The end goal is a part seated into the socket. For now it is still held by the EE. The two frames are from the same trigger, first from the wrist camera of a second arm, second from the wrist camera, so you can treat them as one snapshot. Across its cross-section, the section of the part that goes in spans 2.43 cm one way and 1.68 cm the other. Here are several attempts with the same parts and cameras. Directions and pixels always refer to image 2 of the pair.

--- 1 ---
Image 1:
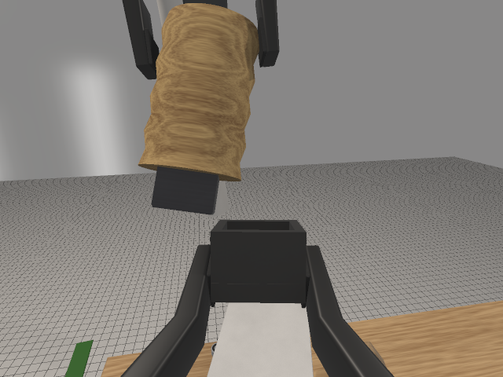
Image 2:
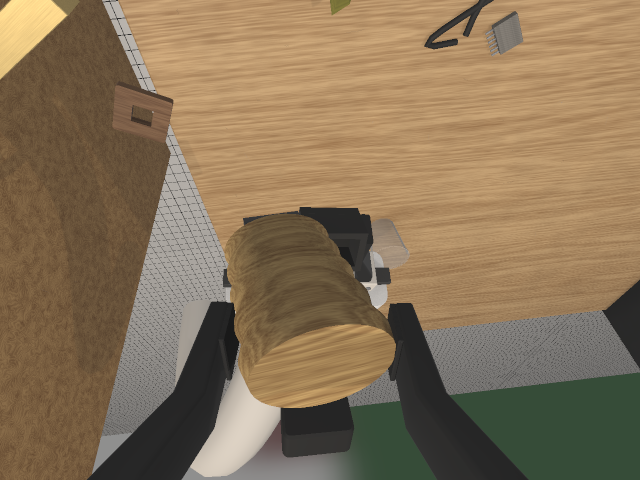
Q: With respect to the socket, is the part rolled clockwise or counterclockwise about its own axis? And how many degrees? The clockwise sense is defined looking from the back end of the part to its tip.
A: Counterclockwise, 5°

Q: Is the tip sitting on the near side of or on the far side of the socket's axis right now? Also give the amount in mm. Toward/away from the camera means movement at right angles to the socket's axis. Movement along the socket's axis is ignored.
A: Near side, 21.9 mm
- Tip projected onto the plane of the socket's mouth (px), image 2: (271, 226)

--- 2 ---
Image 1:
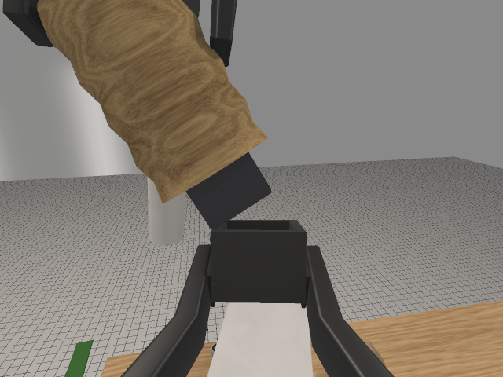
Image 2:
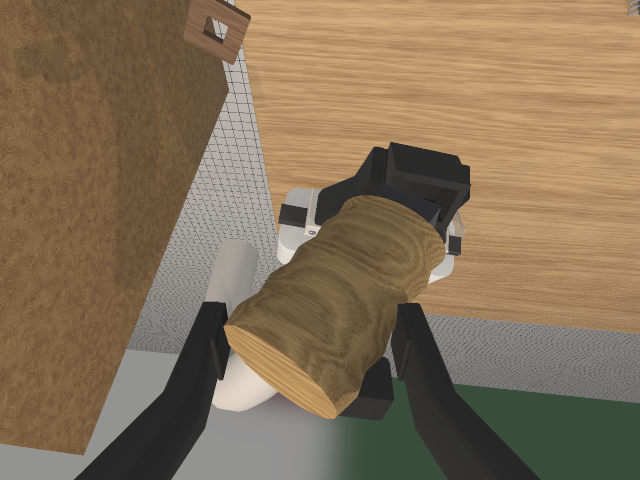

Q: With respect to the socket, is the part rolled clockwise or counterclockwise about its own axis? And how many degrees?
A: Counterclockwise, 10°

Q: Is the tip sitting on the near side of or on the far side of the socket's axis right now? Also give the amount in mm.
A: Near side, 2.6 mm
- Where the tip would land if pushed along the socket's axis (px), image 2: (406, 200)

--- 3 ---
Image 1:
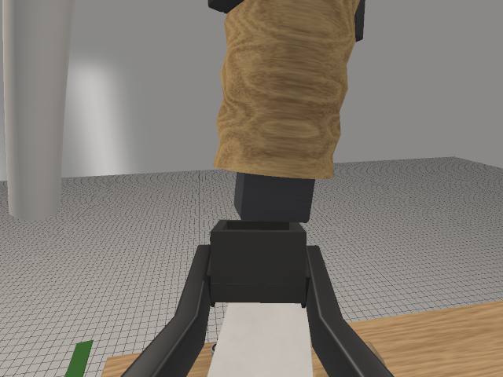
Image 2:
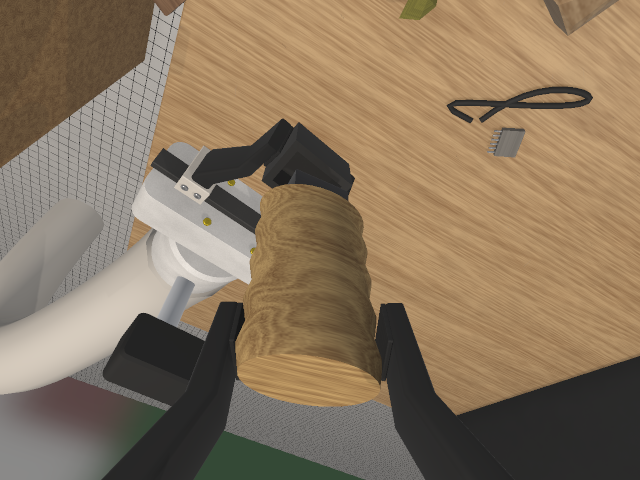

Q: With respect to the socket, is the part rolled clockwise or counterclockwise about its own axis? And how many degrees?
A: Counterclockwise, 13°

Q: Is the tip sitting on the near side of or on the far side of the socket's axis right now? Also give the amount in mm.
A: Far side, 2.8 mm
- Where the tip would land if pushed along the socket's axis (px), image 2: (313, 189)

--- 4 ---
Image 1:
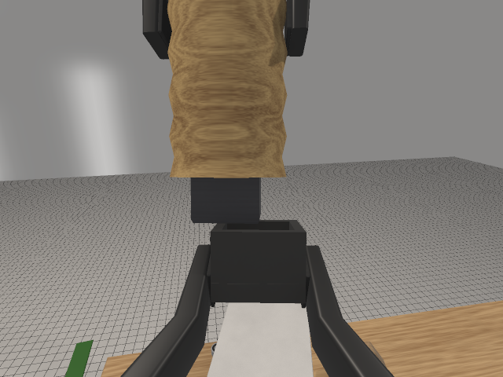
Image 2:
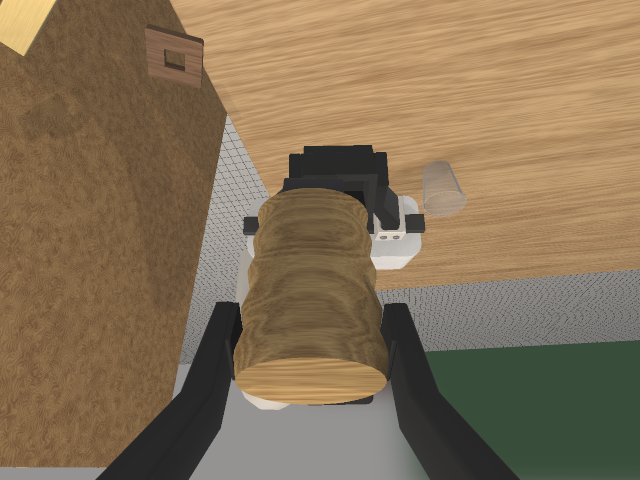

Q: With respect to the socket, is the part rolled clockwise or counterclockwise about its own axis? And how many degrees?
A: Clockwise, 2°

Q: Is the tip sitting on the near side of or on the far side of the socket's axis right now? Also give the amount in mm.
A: Near side, 3.7 mm
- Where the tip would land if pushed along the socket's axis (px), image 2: (313, 191)

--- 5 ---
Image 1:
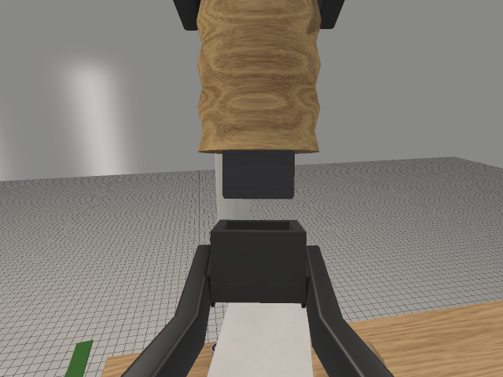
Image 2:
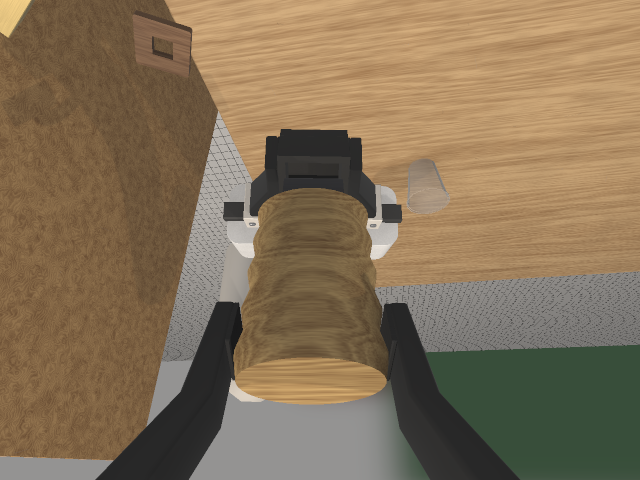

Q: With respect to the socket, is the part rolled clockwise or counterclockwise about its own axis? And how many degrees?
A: 0°

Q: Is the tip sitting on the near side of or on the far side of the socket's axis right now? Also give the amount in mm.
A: 0.0 mm
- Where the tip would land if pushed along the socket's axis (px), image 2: (313, 179)
